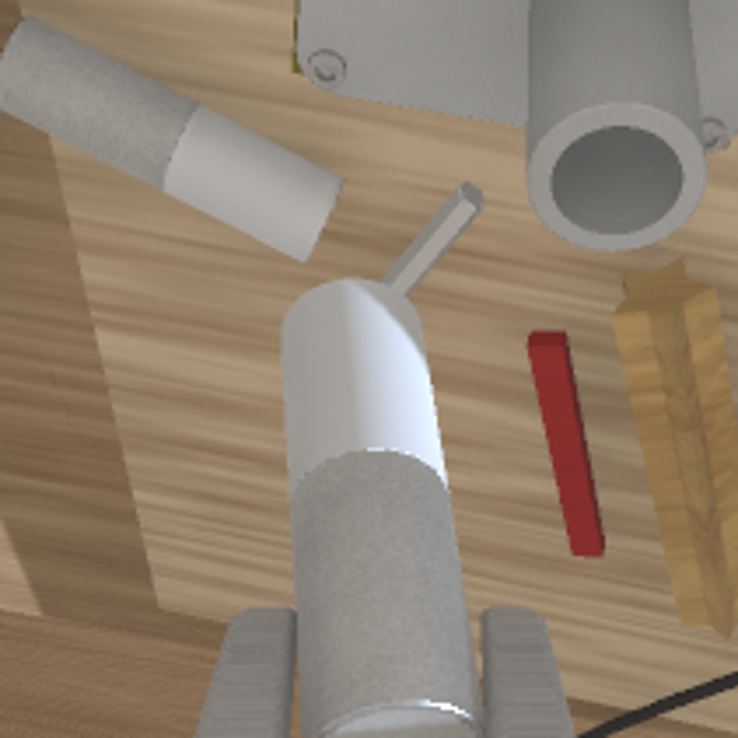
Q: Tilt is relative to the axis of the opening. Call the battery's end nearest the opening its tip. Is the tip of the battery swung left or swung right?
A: It's swung left.
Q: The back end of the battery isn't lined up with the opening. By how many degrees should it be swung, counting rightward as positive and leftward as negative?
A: -9°
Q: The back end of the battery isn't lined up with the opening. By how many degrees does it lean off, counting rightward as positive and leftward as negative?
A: +9°
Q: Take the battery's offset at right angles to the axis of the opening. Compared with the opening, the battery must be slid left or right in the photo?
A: Right
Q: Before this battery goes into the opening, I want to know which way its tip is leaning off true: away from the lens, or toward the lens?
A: Away from the lens
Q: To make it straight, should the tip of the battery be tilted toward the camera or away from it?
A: The tip should be tilted 5° toward the camera.
